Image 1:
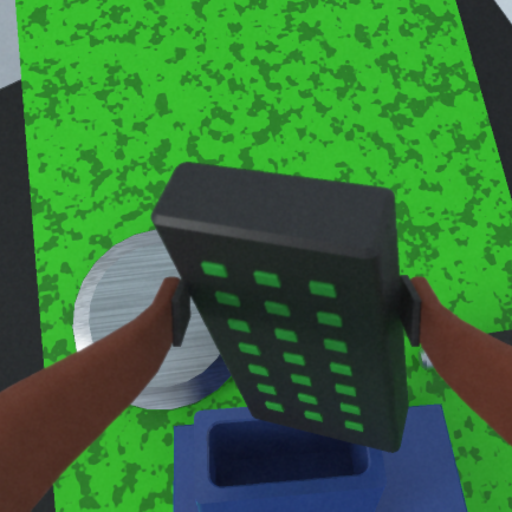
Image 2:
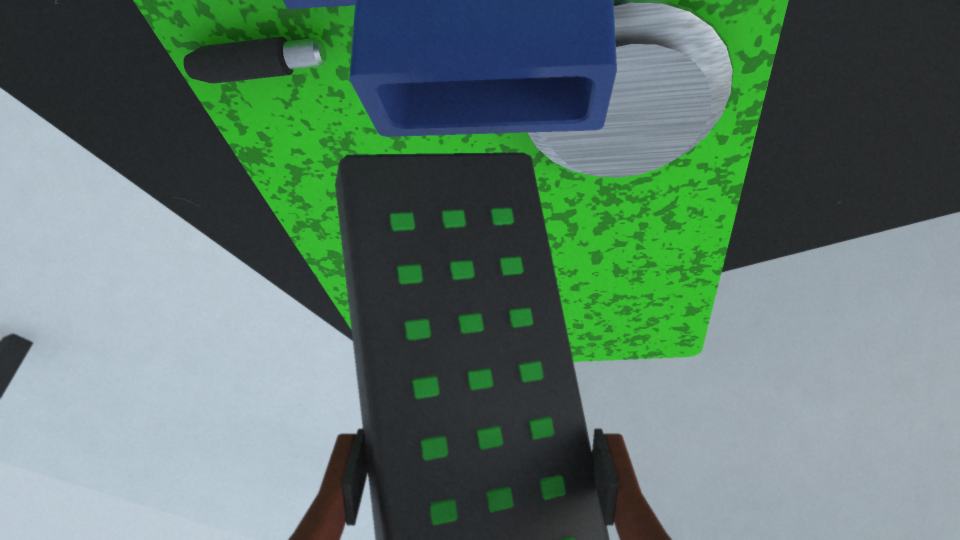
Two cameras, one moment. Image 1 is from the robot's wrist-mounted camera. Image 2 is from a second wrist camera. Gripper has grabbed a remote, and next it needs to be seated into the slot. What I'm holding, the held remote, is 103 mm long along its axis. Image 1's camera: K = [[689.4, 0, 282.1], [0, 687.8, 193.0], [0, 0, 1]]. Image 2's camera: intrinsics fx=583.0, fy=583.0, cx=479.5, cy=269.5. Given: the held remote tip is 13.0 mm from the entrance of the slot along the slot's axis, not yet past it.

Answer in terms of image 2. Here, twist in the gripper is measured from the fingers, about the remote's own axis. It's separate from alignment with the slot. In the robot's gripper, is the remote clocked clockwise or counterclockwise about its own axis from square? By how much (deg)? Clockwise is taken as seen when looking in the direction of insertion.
18 degrees clockwise
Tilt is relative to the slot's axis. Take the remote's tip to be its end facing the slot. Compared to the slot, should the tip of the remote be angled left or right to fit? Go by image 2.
Right.
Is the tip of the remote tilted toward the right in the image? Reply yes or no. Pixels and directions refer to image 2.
no
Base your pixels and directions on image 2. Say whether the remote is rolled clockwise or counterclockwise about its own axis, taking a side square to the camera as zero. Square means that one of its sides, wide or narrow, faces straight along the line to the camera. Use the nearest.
clockwise
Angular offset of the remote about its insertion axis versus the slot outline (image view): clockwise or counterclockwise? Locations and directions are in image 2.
clockwise
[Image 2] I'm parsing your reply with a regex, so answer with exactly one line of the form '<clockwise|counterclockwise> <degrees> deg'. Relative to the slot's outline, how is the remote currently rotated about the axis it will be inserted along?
clockwise 23 deg
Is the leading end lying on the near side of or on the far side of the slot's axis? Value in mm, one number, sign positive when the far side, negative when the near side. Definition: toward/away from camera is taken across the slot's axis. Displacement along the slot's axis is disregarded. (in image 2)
8
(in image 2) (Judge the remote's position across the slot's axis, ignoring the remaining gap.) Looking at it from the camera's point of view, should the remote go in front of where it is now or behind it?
front
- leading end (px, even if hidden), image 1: (328, 410)
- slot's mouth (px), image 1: (287, 447)
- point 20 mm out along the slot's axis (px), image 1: (289, 424)
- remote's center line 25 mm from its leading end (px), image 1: (318, 375)
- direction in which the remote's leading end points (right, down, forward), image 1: [0.16, 0.63, 0.76]
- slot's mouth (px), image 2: (485, 104)
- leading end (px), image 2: (433, 166)
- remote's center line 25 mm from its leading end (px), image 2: (449, 263)
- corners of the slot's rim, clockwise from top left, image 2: (372, 85), (594, 77), (586, 121), (392, 128)
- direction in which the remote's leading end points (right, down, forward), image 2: [-0.16, -0.96, 0.24]
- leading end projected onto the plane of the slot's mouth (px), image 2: (435, 119)
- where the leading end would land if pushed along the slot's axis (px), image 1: (326, 425)
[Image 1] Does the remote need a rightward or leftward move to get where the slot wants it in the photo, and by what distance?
Leftward, 11 mm
